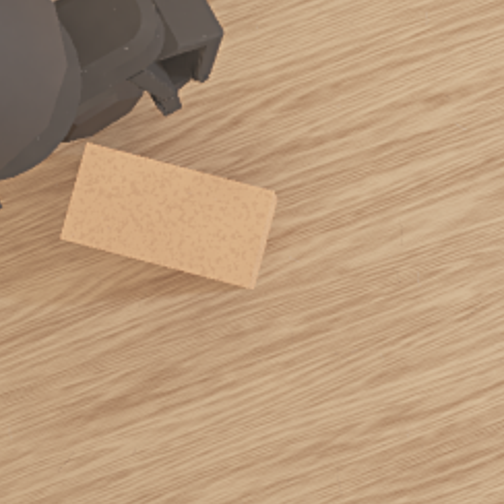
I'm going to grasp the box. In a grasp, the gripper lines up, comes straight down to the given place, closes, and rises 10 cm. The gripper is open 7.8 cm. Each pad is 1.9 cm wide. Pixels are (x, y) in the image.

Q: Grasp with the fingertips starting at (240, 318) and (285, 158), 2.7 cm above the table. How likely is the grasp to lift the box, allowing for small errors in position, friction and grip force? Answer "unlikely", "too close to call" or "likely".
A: likely
